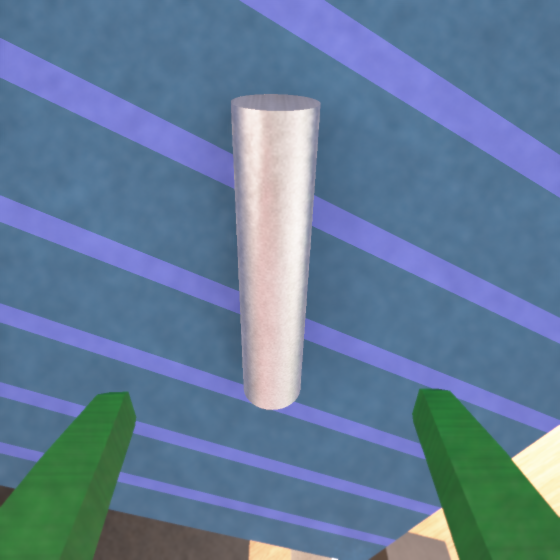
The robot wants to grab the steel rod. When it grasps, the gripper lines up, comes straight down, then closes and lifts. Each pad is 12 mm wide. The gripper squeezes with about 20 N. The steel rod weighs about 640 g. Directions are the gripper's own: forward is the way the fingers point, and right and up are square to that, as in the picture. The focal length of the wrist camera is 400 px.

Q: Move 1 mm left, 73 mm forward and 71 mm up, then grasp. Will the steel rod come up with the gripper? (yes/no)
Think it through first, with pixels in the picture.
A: Open fingertips: (152, 49) and (385, 50)
Their height above the table: 12 mm
Way in: clear.
Between the pads: nothing. They close 8 mm to the side of it.
Answer: no

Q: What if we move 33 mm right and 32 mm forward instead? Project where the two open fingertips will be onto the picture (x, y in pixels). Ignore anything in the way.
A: (268, 320) and (490, 318)
